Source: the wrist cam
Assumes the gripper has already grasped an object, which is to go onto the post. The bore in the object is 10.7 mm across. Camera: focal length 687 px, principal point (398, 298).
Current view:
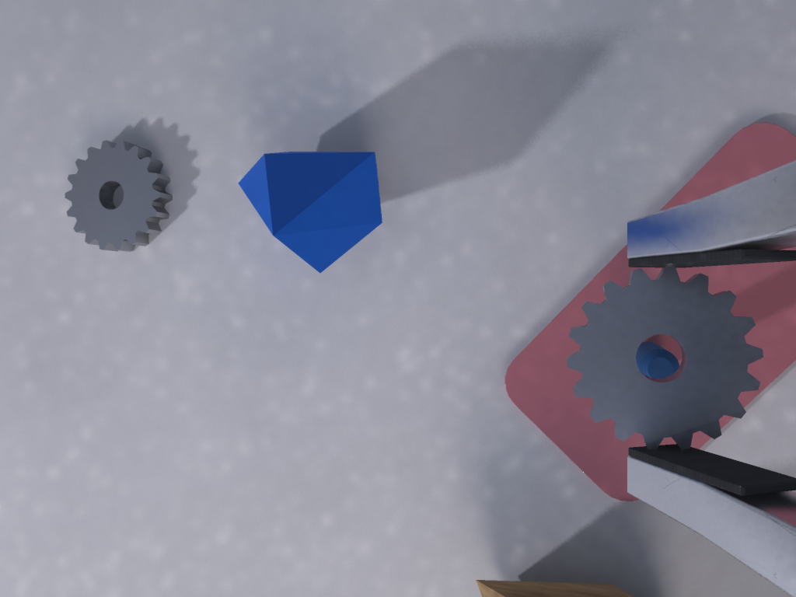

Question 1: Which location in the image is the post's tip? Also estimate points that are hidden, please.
(660, 369)
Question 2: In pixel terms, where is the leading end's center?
(657, 355)
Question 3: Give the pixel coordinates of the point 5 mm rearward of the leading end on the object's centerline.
(659, 357)
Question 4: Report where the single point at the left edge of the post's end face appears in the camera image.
(647, 368)
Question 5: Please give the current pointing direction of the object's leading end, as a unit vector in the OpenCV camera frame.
[0.26, 0.00, 0.97]
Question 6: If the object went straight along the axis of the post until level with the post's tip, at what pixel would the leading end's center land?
(650, 350)
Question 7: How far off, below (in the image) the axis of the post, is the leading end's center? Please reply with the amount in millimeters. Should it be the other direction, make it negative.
-4.7
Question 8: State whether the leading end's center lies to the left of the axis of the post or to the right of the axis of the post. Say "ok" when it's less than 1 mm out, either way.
Left
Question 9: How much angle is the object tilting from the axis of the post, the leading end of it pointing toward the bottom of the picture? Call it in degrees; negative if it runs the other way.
0
